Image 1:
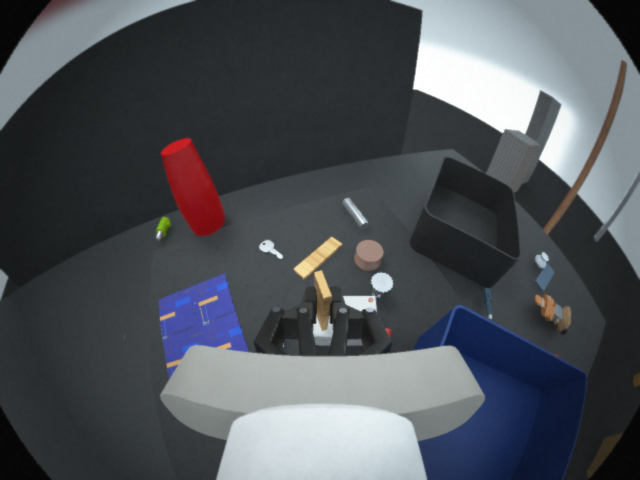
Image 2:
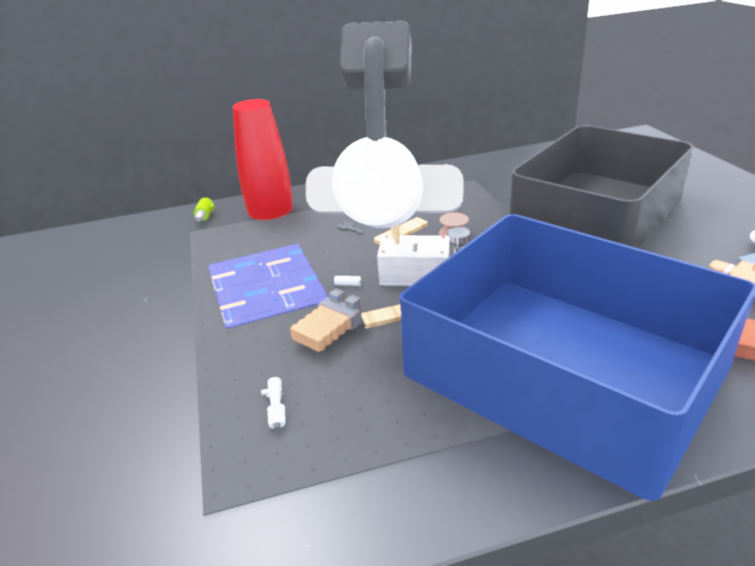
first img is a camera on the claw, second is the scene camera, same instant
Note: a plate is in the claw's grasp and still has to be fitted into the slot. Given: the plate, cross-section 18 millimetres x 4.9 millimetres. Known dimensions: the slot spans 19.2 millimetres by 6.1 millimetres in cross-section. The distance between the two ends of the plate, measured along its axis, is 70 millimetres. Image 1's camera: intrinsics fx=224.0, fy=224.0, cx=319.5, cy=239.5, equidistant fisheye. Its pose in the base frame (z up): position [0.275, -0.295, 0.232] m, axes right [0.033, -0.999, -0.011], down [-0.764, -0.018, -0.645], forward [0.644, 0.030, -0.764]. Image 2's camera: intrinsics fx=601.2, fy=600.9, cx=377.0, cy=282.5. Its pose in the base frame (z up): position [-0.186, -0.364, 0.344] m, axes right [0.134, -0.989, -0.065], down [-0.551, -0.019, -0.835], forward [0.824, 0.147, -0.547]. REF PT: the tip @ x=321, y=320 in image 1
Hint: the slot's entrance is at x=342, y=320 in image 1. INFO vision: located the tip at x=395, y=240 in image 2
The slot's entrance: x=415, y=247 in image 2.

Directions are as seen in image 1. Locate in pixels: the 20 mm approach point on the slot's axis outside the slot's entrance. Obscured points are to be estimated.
x=344, y=312
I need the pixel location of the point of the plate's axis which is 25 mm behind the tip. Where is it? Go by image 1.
x=321, y=310
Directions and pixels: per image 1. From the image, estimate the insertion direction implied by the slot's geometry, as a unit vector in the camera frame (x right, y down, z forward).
[0.01, 0.64, 0.76]
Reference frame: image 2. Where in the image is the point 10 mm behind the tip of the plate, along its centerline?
x=395, y=231
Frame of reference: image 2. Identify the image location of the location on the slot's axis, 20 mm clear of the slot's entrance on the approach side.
x=414, y=230
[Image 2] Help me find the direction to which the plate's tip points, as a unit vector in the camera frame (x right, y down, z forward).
[0.05, 0.82, 0.57]
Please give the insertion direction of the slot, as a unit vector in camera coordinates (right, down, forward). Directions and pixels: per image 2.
[0.07, 0.83, 0.55]
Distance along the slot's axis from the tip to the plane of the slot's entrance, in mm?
10.7 mm
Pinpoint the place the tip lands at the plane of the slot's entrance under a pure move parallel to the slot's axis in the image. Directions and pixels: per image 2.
x=396, y=249
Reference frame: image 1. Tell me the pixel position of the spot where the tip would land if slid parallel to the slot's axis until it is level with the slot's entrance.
x=321, y=324
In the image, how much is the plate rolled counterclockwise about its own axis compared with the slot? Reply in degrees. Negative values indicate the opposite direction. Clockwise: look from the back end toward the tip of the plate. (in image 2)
+20
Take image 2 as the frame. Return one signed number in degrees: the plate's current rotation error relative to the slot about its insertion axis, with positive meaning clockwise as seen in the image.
-20
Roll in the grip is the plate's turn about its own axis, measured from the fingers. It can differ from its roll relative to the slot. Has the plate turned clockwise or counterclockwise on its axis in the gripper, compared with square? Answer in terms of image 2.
Counterclockwise
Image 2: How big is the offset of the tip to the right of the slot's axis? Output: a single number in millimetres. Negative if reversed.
-19.3
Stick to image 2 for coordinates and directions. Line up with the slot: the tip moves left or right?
Right
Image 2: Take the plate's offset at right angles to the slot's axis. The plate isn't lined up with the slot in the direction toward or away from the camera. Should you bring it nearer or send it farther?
Farther
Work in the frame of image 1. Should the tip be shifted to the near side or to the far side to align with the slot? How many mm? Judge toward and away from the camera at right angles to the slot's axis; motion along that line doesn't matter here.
6.5 mm to the far side
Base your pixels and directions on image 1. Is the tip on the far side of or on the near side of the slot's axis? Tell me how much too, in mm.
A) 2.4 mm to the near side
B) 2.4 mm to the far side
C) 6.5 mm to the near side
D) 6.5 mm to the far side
C
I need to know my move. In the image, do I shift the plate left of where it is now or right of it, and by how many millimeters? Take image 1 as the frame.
Right of it, 18.3 mm
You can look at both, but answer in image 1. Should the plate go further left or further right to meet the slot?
right
